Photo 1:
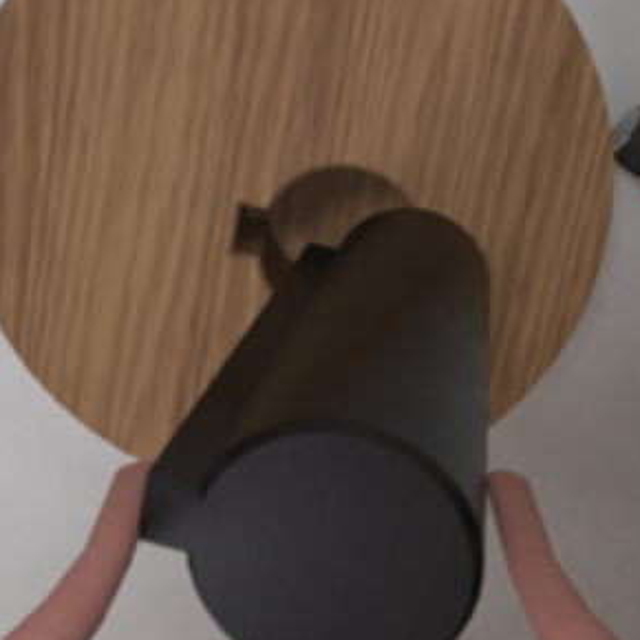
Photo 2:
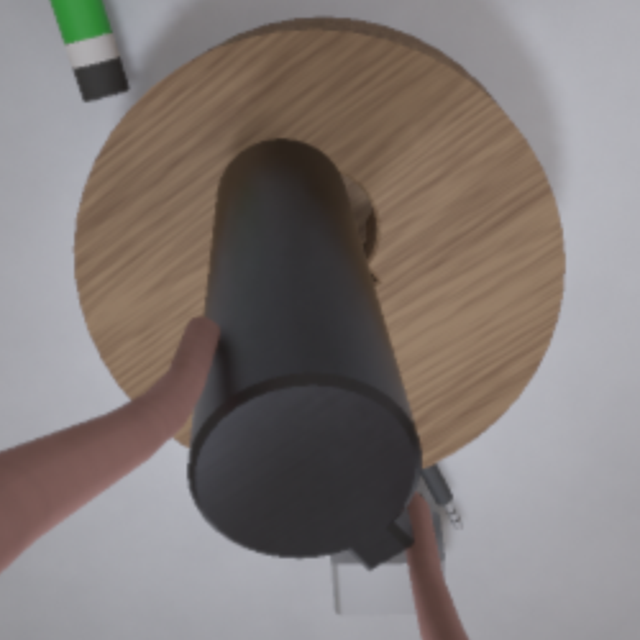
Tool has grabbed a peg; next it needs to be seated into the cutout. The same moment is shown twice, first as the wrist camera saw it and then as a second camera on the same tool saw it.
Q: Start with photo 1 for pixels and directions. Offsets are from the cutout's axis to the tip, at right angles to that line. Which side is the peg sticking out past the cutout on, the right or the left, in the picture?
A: right

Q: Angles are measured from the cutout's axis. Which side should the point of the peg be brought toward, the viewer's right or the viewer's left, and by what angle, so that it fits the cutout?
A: The viewer's left, 9°

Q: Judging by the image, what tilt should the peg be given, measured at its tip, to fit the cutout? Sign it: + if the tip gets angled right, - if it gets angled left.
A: -9°

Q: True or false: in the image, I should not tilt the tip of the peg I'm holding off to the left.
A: False

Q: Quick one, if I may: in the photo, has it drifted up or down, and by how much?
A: Down, 4.5 mm

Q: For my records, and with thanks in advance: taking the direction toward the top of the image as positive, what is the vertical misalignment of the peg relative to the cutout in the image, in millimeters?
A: -4.5 mm
